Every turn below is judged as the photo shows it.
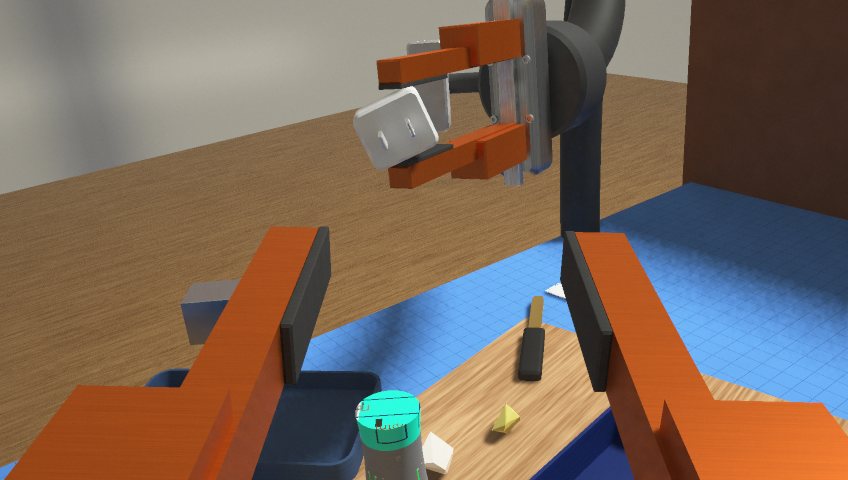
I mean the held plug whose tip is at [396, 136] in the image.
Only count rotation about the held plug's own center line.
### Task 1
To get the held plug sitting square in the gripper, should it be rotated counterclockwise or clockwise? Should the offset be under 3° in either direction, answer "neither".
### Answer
clockwise
